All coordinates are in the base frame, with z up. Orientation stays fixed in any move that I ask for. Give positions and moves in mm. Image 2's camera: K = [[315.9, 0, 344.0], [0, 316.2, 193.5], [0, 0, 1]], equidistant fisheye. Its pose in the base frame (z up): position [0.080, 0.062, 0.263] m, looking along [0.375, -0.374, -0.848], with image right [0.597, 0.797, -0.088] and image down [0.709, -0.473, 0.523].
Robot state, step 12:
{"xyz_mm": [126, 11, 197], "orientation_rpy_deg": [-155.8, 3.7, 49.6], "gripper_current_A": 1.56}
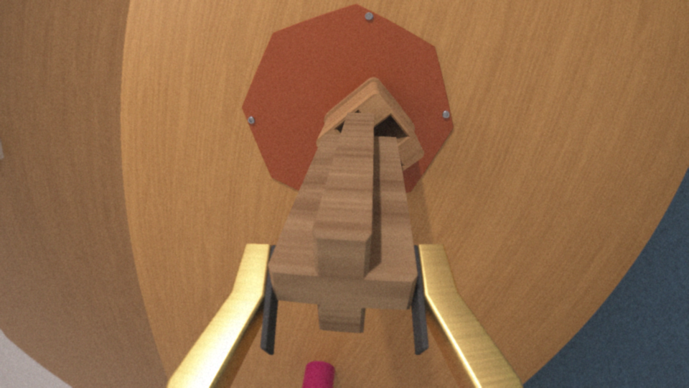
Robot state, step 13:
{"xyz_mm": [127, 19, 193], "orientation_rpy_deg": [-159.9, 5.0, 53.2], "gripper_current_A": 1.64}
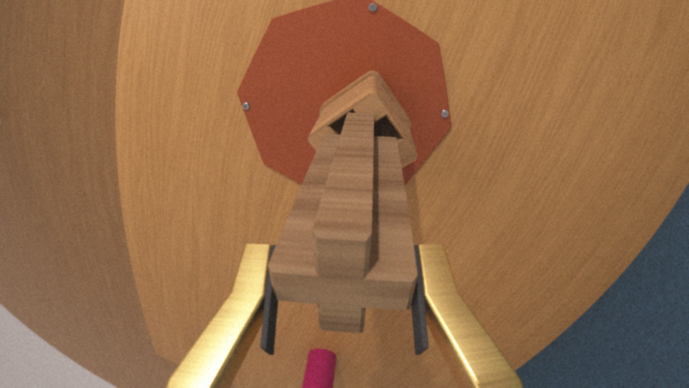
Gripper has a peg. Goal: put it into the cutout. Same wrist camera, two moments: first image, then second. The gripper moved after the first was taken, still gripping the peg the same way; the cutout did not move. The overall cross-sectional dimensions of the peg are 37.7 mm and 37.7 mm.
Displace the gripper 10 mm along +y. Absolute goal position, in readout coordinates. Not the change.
[127, 29, 193]
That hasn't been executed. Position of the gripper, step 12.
[126, 11, 197]
